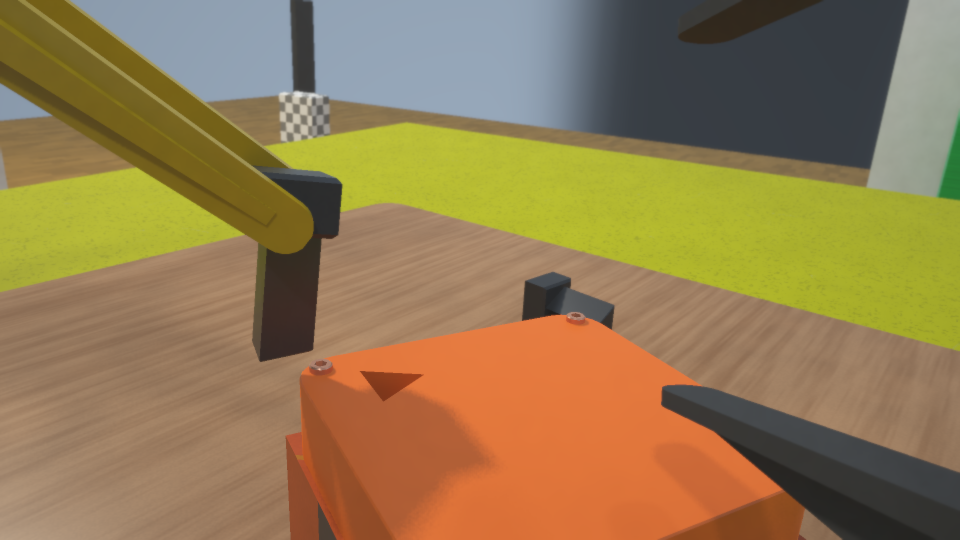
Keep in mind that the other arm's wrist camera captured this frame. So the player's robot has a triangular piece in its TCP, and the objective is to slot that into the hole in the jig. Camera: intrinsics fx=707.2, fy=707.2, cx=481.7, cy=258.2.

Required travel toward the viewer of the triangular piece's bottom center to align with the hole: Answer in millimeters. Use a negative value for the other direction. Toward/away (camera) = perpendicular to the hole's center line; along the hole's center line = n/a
6.2
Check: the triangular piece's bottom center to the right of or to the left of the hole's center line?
Left
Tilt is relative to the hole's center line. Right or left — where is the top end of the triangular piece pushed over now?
It is pushed over to the right.
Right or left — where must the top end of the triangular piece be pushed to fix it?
It must be pushed to the left.
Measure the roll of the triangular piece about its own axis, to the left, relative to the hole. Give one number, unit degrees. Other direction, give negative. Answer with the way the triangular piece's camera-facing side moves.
5.9
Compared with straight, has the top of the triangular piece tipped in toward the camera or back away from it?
It has tipped 8.7 degrees back away from the camera.
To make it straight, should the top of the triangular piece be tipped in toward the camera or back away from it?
It should be tipped 8.7 degrees in toward the camera.
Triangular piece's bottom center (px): x=275, y=352
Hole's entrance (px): x=389, y=381
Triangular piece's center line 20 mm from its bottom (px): x=281, y=258
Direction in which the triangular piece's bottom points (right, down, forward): [-0.11, 0.98, 0.16]
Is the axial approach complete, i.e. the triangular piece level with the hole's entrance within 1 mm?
No
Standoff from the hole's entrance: 5.2 mm
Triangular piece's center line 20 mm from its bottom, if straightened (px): x=270, y=262
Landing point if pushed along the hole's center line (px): x=276, y=374
